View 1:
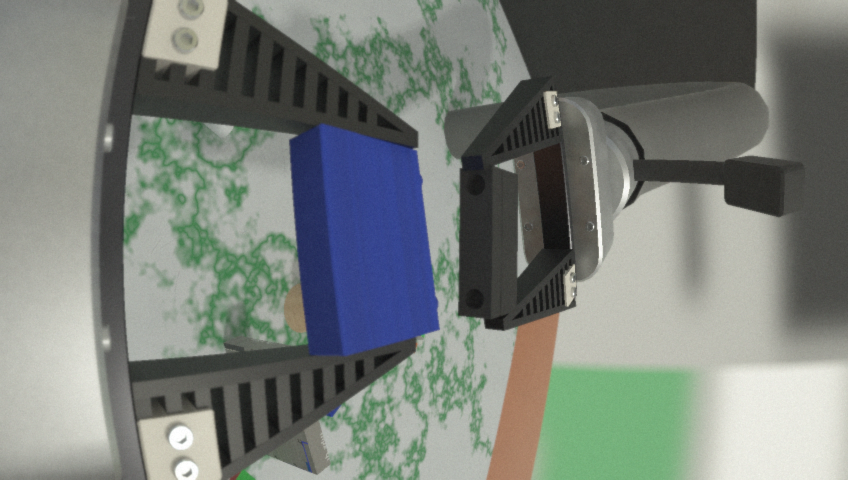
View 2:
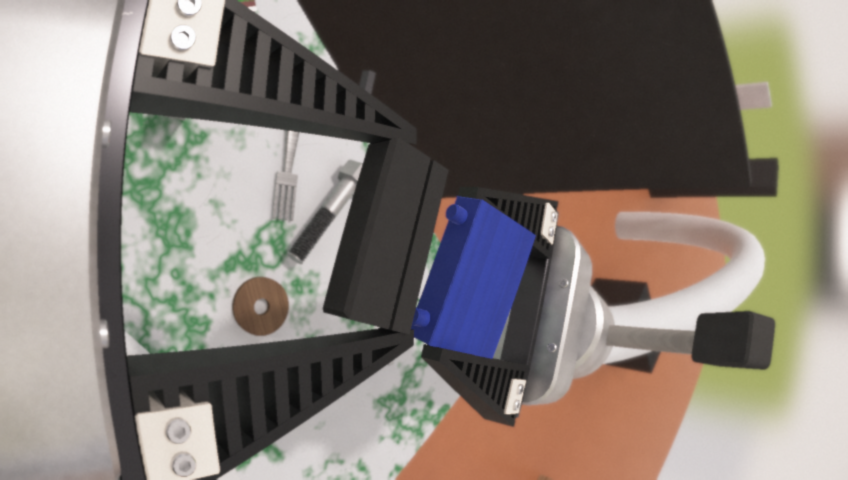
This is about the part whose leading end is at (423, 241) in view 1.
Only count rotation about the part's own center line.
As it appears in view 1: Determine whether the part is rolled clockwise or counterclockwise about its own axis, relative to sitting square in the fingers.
Counterclockwise
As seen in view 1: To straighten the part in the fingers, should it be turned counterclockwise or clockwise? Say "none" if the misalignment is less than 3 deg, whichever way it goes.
Clockwise
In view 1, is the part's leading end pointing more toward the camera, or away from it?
Away
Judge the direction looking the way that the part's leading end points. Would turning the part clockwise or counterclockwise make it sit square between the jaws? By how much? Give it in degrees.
Clockwise, 9 deg
